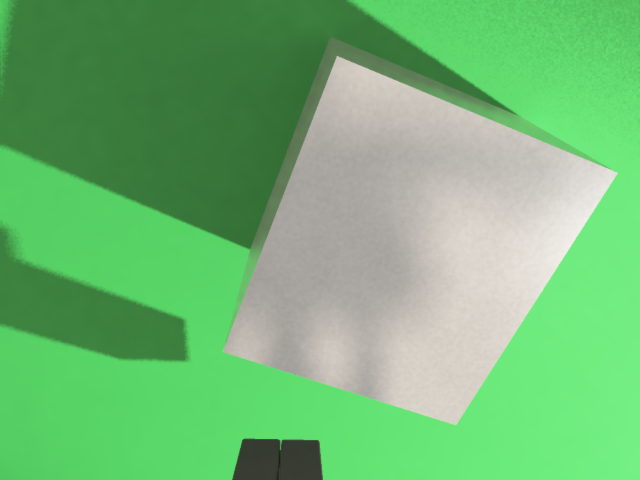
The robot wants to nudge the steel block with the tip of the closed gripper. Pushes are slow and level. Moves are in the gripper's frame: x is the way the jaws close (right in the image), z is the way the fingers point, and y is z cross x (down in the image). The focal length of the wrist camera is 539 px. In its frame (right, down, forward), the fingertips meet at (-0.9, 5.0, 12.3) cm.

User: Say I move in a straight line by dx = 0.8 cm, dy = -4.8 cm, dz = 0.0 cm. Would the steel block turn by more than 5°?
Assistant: Yes

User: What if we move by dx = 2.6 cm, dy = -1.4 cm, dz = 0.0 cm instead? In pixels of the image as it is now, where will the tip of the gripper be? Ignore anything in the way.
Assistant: (398, 413)

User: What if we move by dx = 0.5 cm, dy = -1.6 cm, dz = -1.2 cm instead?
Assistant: (304, 445)

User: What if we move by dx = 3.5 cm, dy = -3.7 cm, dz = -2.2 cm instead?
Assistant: (484, 403)
